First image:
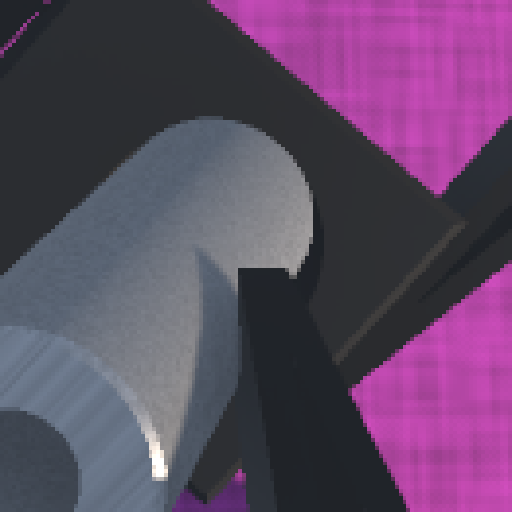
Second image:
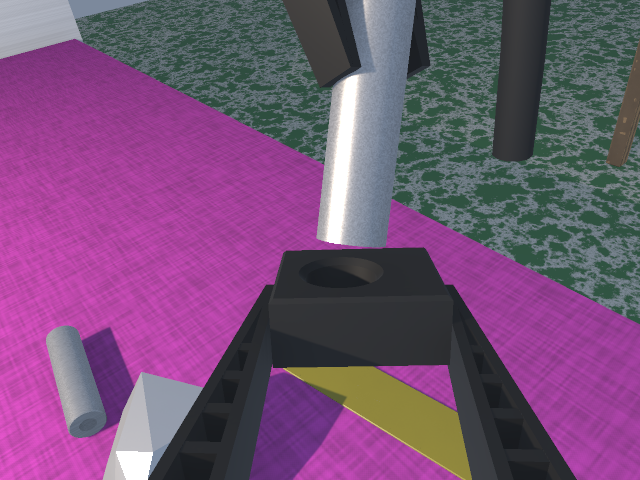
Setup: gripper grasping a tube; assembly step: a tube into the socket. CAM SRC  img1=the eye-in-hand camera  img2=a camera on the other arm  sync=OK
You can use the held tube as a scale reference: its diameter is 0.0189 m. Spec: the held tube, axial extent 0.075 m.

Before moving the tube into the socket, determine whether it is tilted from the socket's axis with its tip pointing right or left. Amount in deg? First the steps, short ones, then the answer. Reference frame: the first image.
Tip at [213, 214]
50 mm back along its center line: [99, 362]
If it were straight, that would be at [266, 325]
The difference has a component of 164.5 px left
At about 13.98 px/mm, that's 164.5 / 13.98 = 11.8 mm
Its tail end leans asin(11.8 / 50) = 14° that way, so its tip points right
Answer: Right, 14°

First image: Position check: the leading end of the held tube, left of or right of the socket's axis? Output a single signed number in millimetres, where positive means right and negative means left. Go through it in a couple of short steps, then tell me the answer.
Tip at [213, 214], socket at [204, 244]
Gap along the axis ≈ 10.0 mm
Pushed straight in, it lands at [206, 198]
Its miss has a component of 1.5 px right
Scale that way ≈ 9.95 px/mm
Offset = 1.5 / 9.95 = 0.2 mm
Answer: 0.2

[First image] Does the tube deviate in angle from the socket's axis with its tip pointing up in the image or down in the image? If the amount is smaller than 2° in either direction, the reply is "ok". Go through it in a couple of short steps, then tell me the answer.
Tip at [213, 214]
50 mm back along its center line: [99, 362]
If it were straight, that would be at [266, 325]
The difference has a component of 44.4 px down in the image
At about 13.55 px/mm, that's 44.4 / 13.55 = 3.3 mm
Its tail end leans asin(3.3 / 50) = 4° that way, so its tip points up in the image
Answer: Up

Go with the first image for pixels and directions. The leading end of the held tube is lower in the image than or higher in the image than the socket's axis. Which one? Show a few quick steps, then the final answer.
Tip at [213, 214], socket at [204, 244]
Gap along the axis ≈ 10.0 mm
Pushed straight in, it lands at [206, 198]
Its miss has a component of 45.8 px up in the image
Scale that way ≈ 9.7 px/mm
Offset = 45.8 / 9.7 = 4.7 mm
Answer: Higher
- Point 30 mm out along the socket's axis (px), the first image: [228, 304]
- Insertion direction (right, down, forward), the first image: [0.07, -0.09, 0.99]
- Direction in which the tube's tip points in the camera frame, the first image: [0.30, -0.15, 0.94]
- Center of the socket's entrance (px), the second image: [340, 271]
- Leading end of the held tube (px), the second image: [351, 241]
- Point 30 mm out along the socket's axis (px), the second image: [338, 166]
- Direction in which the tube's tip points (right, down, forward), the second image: [-0.11, 0.99, 0.11]
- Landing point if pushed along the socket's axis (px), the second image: [351, 276]

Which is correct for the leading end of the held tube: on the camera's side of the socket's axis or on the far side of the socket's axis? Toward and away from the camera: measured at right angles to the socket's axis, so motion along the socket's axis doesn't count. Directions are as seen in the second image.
Camera's side

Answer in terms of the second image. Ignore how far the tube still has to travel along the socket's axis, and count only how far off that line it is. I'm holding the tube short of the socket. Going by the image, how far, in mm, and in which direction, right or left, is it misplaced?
3.0 mm, right
